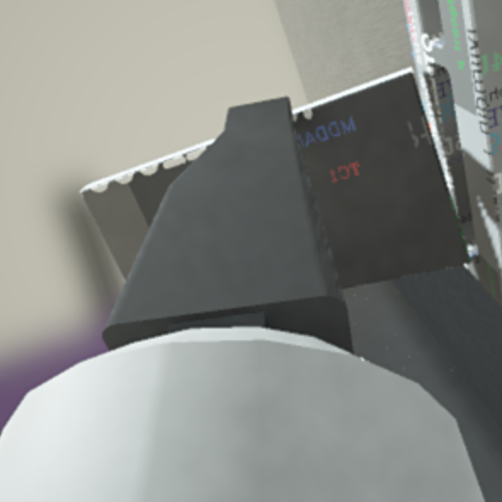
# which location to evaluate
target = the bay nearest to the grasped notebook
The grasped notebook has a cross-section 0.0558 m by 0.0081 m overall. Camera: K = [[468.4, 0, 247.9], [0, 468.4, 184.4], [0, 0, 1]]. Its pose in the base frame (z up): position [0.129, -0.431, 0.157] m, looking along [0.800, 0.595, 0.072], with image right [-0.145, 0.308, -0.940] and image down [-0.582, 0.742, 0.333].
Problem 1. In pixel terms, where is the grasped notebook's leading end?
[442, 168]
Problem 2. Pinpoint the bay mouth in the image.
[455, 170]
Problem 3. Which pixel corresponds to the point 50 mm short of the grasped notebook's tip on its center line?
[274, 214]
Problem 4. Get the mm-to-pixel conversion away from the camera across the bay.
1.3
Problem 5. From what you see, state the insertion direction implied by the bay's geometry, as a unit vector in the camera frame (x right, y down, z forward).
[0.94, -0.33, -0.07]
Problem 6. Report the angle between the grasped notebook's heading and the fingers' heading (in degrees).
98°
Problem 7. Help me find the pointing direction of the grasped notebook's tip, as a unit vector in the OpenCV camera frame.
[0.88, -0.27, -0.38]
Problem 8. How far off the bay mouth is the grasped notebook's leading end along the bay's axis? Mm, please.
2 mm
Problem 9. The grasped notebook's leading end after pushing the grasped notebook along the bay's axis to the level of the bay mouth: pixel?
[450, 165]
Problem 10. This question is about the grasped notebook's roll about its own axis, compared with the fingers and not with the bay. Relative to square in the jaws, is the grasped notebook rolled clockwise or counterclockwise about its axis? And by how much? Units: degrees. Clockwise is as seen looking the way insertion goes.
Counterclockwise, 18°
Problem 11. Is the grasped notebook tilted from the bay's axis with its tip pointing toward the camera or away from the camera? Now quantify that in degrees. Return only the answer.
Toward, 18°
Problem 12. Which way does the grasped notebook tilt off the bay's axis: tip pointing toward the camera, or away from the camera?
Toward
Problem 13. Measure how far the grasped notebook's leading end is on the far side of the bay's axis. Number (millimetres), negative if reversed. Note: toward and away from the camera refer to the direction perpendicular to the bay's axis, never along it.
2
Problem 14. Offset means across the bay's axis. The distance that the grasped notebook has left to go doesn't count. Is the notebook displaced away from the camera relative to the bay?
Yes
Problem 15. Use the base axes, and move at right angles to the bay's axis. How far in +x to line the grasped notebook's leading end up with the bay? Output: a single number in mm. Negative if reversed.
-3
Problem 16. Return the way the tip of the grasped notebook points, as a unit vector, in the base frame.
[-0.27, -0.16, -0.95]
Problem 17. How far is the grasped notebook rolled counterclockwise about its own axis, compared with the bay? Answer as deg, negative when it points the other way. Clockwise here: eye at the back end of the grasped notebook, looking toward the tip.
12
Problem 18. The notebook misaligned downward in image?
No
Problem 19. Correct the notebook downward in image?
Yes
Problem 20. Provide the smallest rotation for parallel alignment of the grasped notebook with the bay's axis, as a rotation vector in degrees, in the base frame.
[9, -16, 0]
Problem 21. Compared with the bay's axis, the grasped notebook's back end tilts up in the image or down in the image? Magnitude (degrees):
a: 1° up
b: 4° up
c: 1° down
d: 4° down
b
